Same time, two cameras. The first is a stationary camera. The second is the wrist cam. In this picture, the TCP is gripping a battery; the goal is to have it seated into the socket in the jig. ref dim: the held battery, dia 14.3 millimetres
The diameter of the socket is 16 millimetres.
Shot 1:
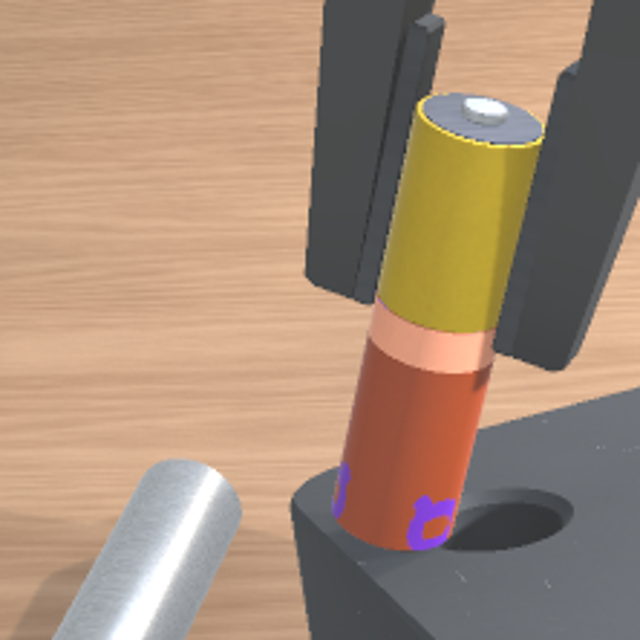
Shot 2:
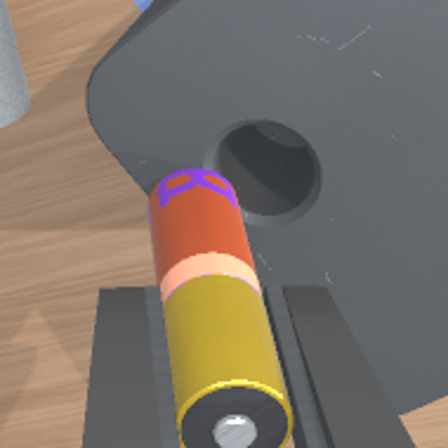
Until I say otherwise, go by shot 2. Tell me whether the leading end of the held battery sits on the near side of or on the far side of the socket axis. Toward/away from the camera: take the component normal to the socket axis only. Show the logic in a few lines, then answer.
Shot 2: tip at (192, 205), socket at (261, 174)
Shot 1: tip at (391, 518), socket at (494, 519)
Let g be the gap along the axis, d the offset away from shot 2's camera, and s the offset to the right in shot 2
s ≈ -7.5 mm
In shot 2 it looks 9.0 mm out along the axis: 0.49 g + 0.87 d + 0.04 s = 9.0
In shot 1 it looks 1.5 mm out along the axis: 0.92 g - 0.29 d - 0.25 s = 1.5
Solving: g = 2.5 mm, d = 9.3 mm
Answer: Far side
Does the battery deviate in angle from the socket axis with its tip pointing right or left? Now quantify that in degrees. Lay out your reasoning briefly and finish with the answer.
Tip at (192, 205)
50 mm back along its center line: (234, 428)
If it were straight, that would be at (86, 400)
The difference has a component of 144.7 px right
At about 8.42 px/mm, that's 144.7 / 8.42 = 17.2 mm
Its rear end leans asin(17.2 / 50) = 20° that way, so its tip points left
Answer: Left, 20°
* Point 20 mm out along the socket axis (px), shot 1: (474, 356)
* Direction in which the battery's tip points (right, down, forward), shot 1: [-0.17, 0.85, 0.50]
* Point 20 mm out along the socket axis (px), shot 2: (232, 238)
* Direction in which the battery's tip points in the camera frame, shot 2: [-0.01, -0.52, 0.85]
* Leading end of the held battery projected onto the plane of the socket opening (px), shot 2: (195, 198)
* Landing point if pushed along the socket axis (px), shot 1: (394, 537)
